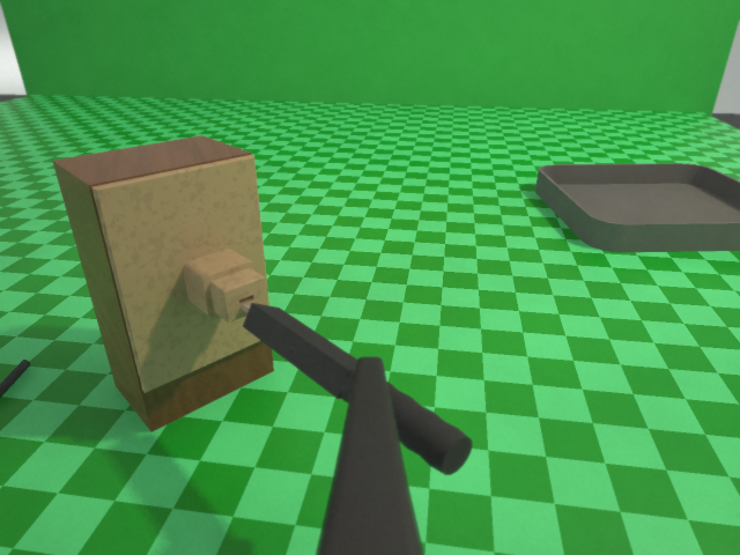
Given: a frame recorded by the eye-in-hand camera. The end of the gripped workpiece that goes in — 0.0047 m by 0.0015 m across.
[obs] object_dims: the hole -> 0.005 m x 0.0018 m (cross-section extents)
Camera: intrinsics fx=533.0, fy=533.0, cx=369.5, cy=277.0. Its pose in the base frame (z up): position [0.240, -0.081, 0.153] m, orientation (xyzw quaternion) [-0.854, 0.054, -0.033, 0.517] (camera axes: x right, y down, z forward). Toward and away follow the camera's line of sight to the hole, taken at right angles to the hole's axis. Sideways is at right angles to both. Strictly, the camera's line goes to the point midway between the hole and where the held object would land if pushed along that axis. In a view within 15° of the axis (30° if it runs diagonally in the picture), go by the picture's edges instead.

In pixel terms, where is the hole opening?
x=246, y=299
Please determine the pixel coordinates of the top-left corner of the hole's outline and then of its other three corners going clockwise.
x=239, y=300, x=253, y=294, x=254, y=299, x=239, y=305
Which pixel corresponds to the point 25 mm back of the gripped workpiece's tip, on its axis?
x=295, y=341
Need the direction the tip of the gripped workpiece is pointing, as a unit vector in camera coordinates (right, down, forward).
[-0.68, -0.34, 0.65]
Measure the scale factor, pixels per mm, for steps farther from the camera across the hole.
2.5
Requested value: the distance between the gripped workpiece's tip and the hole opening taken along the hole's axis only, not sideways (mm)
0.5
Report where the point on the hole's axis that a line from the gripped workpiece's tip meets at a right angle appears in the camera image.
x=247, y=300
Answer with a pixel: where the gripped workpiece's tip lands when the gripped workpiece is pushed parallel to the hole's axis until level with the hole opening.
x=247, y=307
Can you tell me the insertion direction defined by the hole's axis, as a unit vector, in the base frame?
[-0.58, 0.81, 0.00]
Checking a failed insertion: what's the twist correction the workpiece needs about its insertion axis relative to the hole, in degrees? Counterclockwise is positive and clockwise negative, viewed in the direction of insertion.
30°
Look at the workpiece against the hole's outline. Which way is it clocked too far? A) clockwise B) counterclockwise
A
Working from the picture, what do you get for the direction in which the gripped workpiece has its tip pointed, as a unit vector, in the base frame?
[-0.58, 0.81, 0.00]
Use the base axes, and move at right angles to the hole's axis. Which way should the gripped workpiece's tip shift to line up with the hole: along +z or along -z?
+z
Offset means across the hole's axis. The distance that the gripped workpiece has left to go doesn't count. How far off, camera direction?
1.9 mm too far from the camera.
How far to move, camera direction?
1.9 mm toward the camera.
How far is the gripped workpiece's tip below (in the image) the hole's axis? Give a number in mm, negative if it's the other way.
1.7
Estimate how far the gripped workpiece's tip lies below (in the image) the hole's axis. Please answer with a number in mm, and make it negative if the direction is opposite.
1.7
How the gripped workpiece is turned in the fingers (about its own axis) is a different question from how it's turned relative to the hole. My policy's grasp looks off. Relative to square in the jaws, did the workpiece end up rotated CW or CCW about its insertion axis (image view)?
CW
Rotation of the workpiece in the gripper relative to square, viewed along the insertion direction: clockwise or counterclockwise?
Clockwise
